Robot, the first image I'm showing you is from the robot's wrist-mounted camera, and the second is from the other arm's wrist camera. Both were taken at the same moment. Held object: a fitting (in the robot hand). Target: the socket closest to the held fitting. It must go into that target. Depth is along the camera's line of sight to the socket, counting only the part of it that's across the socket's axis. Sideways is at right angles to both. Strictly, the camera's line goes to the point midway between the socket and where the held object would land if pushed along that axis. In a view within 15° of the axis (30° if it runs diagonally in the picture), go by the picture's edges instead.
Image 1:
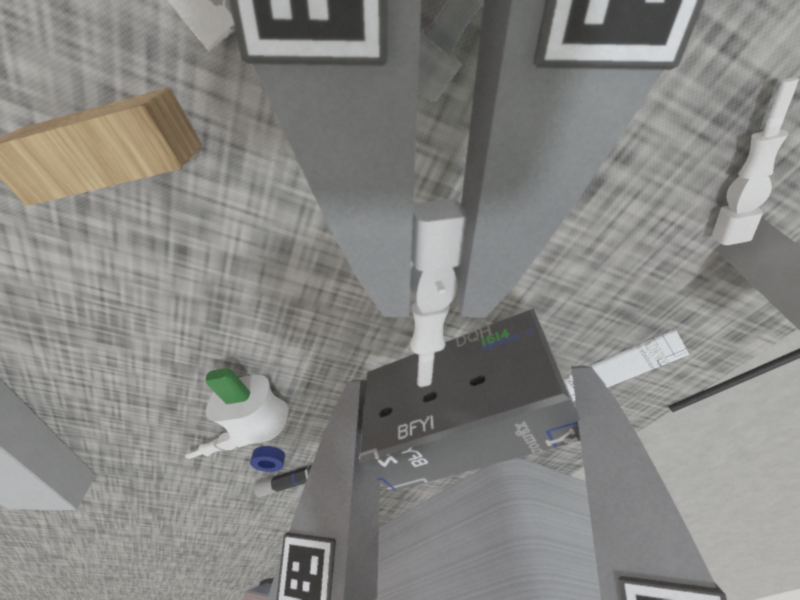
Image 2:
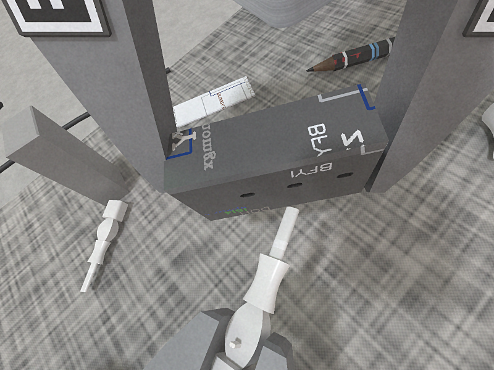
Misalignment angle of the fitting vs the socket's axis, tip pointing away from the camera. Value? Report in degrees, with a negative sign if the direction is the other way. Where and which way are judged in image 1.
15.8
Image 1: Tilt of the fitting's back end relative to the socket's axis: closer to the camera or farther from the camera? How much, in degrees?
Closer, 15.8°
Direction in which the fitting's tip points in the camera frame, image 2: [0.38, -0.88, 0.29]
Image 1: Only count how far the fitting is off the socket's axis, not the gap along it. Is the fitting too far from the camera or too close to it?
Too close to the camera, by 1.6 mm.
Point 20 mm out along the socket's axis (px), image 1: [392, 350]
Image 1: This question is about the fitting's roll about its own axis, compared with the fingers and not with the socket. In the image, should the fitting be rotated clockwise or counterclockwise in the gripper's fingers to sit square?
clockwise
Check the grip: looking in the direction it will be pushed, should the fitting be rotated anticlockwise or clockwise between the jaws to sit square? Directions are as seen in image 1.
It should be rotated clockwise between the jaws.
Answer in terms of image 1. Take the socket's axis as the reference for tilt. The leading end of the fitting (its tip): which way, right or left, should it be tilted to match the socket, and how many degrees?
Right, 25.5°
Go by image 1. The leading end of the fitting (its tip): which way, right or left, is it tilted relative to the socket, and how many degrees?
Left, 25.5°
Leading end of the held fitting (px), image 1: [424, 383]
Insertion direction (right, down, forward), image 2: [-0.12, -0.91, 0.40]
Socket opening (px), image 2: [294, 185]
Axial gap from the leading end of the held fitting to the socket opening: 6.7 mm
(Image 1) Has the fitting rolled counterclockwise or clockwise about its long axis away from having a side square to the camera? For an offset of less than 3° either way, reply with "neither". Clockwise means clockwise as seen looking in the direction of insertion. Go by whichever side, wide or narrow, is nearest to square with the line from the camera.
Counterclockwise
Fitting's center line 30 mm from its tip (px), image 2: [250, 325]
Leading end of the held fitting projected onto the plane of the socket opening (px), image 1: [435, 397]
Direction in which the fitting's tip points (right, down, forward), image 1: [-0.01, 0.77, 0.64]
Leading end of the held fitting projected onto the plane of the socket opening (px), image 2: [288, 185]
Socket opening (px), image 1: [429, 396]
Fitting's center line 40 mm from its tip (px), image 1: [435, 249]
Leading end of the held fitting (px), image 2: [293, 208]
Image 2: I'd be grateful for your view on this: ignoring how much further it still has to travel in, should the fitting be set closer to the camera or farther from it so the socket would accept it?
farther
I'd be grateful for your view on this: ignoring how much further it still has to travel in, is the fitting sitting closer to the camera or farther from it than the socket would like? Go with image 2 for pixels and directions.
closer
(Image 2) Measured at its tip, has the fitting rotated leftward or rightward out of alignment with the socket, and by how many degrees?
Rightward, 29.7°
